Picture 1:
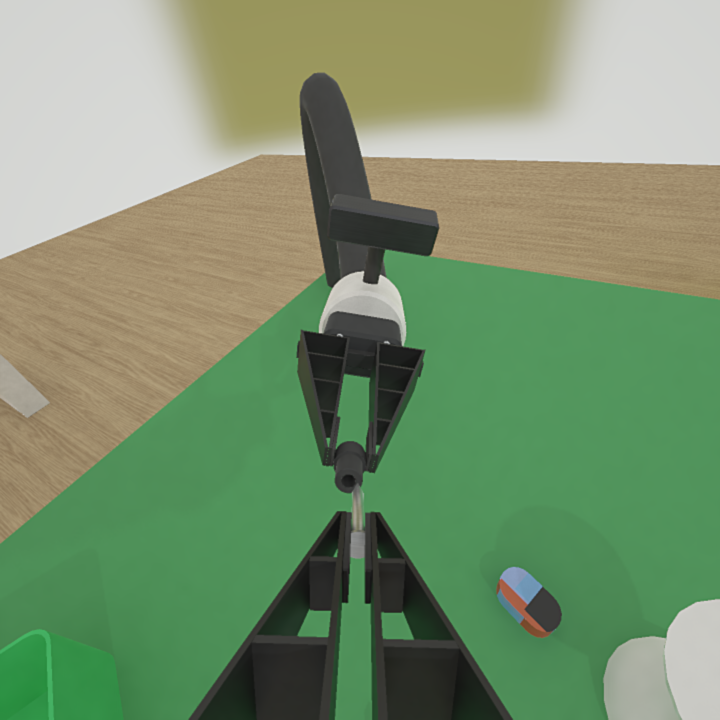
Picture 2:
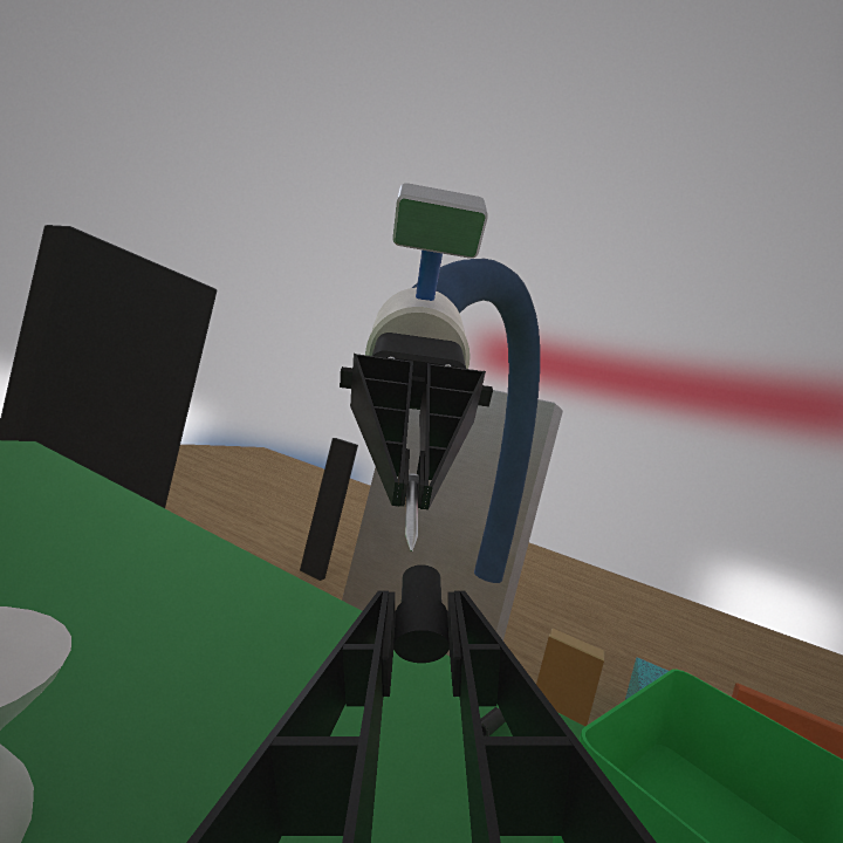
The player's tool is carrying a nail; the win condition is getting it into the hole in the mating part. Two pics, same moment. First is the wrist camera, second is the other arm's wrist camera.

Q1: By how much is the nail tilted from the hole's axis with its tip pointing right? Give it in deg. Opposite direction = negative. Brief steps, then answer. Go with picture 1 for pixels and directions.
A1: Tip at [357, 484]
30 mm back along its center line: [357, 533]
If it were straight, that would be at [356, 534]
The difference has a component of 1.2 px right
At about 2.93 px/mm, that's 1.2 / 2.93 = 0.4 mm
Its rear end leans asin(0.4 / 30) = 1° that way, so its tip points left
Answer: -1
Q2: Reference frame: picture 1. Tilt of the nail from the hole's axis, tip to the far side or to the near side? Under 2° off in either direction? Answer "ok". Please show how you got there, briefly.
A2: If it were straight, the nail would be seen about 33° from end-on
It's seen about 32° from end-on
Its rear end leans 33 - 32 = 1° to the near side, so its tip points to the far side
Answer: ok
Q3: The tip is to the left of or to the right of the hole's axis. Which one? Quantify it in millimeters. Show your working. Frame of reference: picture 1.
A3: Tip at [357, 484], hole at [348, 481]
Gap along the axis ≈ 7.5 mm
Pushed straight in, it lands at [357, 474]
Its miss has a component of 8.8 px right
Scale that way ≈ 2.25 px/mm
Offset = 8.8 / 2.25 = 3.9 mm
Answer: 3.9 mm right
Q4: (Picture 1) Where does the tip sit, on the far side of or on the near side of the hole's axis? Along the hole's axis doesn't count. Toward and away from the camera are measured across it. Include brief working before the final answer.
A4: Picture 1: tip at [357, 484], hole at [348, 481]
Picture 2: tip at [411, 550], hole at [421, 577]
Let g be the gap along the axis, d the offset away from picture 1's camera, and s the offset to the right in picture 1
s ≈ 3.9 mm
In picture 1 it looks 0.9 mm out along the axis: 0.54 g + 0.84 d - 0.02 s = 0.9
In picture 2 it looks 8.4 mm out along the axis: 0.77 g - 0.63 d + 0.08 s = 8.4
Solving: g = 7.5 mm, d = -3.7 mm
Answer: near side
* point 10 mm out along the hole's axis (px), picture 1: [347, 494]
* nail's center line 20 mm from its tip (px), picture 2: [411, 509]
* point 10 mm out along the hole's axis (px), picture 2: [421, 553]
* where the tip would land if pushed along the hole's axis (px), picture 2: [410, 568]
